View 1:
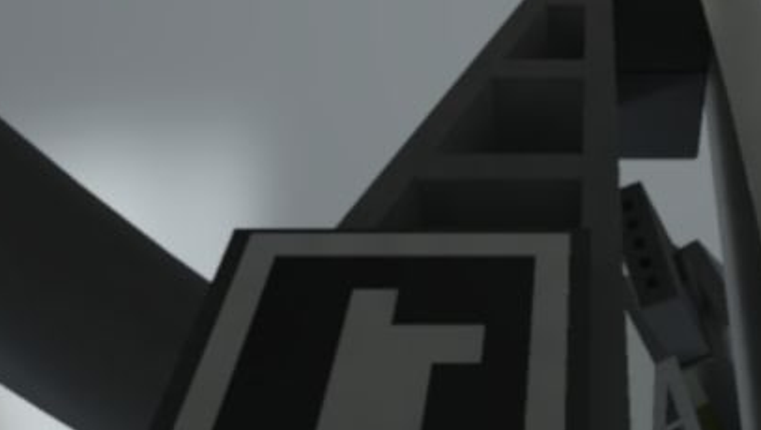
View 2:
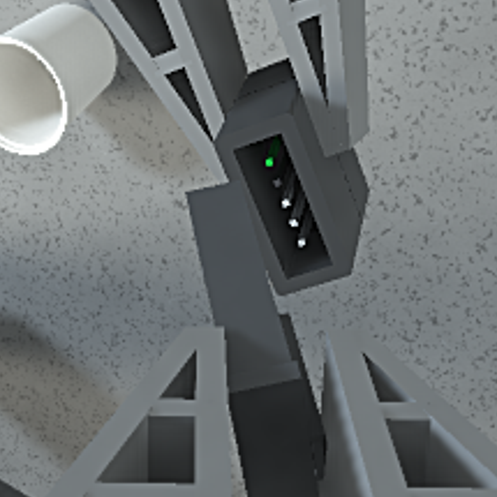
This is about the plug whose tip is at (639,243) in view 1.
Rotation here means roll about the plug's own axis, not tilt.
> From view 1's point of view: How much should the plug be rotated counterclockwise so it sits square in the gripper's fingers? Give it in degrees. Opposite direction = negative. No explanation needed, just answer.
11
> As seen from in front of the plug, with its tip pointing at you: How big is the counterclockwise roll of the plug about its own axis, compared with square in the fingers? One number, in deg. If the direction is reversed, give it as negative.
-11
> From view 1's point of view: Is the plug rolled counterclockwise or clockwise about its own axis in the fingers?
clockwise
